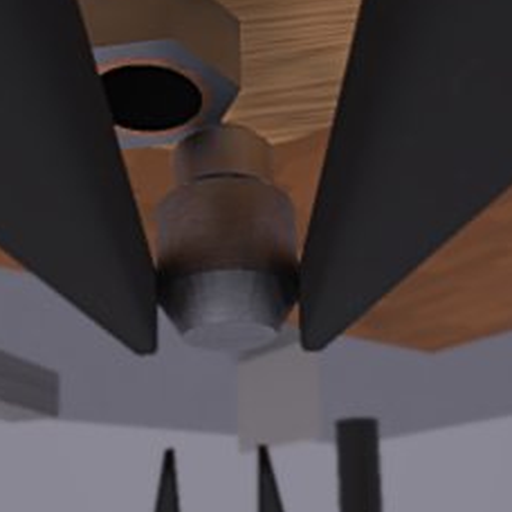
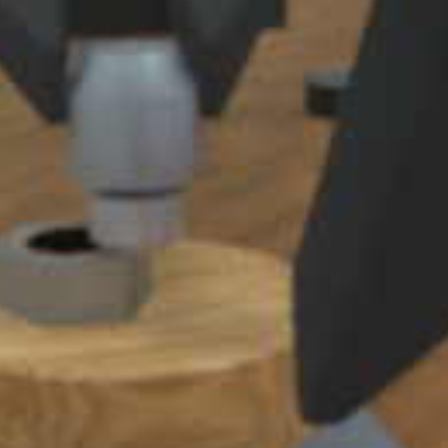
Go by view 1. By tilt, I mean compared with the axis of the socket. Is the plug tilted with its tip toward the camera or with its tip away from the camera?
It's tilted 2° with its tip away from the camera.
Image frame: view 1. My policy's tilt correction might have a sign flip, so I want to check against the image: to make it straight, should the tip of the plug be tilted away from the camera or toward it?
The tip should be tilted toward the camera.
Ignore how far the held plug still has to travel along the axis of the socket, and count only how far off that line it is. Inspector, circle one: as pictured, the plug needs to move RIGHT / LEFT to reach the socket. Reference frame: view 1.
Left
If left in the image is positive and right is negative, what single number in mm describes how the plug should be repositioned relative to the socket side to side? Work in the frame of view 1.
+13 mm
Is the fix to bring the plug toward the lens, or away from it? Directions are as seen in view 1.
Toward the lens, 11 mm.
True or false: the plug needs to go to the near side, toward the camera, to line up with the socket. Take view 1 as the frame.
True
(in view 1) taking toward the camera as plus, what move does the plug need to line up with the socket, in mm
+11 mm
